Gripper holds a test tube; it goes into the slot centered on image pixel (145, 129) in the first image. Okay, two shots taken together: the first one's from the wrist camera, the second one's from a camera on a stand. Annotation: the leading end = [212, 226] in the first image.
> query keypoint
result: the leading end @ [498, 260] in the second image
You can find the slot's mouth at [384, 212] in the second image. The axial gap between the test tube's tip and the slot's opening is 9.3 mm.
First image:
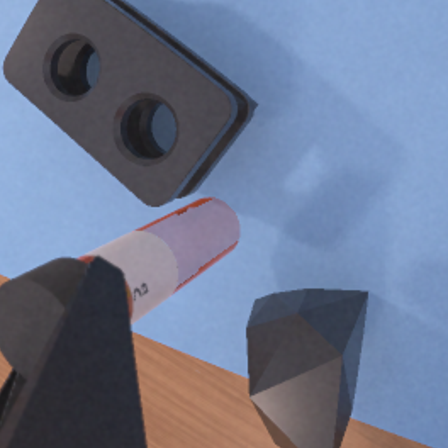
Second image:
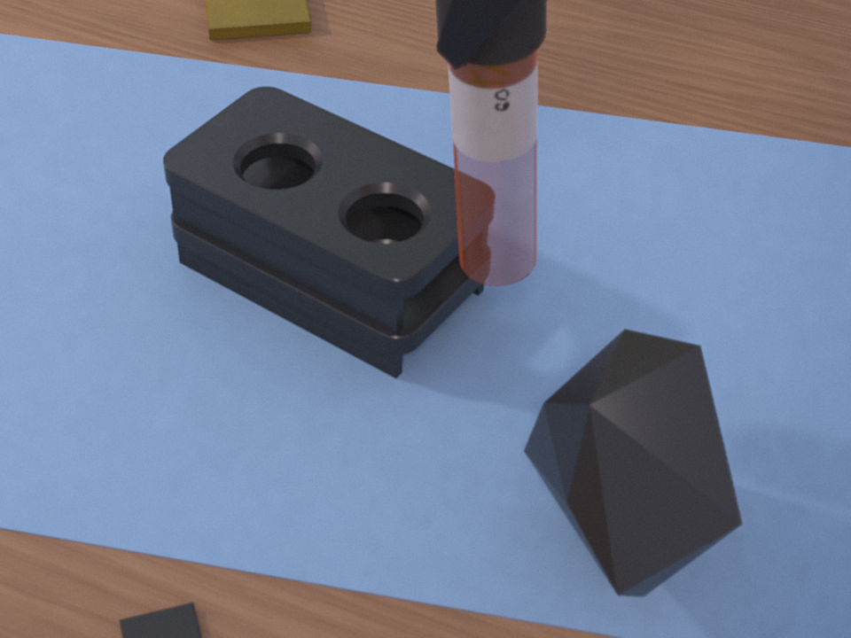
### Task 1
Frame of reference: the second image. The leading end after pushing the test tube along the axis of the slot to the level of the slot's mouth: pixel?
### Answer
[496, 286]
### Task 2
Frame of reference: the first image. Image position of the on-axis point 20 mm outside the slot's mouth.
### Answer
[116, 132]
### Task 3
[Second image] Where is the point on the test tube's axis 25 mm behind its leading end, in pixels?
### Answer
[496, 188]
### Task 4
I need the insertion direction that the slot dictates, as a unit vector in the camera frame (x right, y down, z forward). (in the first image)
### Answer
[0.41, -0.22, 0.88]
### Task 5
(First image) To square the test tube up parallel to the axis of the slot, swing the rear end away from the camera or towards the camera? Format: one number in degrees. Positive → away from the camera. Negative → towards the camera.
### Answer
-6
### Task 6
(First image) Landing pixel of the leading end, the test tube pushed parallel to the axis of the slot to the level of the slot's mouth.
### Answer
[222, 221]
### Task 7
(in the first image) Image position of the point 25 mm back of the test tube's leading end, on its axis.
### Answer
[176, 248]
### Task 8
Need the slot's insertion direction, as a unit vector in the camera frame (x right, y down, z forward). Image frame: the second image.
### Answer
[-0.02, 0.71, 0.71]
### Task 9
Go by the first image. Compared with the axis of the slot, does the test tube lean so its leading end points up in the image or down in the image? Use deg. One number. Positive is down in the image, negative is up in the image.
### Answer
-2
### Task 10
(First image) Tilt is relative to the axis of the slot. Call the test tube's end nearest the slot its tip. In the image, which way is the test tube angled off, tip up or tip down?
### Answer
Tip up
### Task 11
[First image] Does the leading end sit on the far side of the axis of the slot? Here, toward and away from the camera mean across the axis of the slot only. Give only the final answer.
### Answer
No
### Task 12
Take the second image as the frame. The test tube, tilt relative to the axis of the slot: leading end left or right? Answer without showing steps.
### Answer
Right
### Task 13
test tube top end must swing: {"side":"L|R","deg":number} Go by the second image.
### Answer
{"side":"R","deg":4}
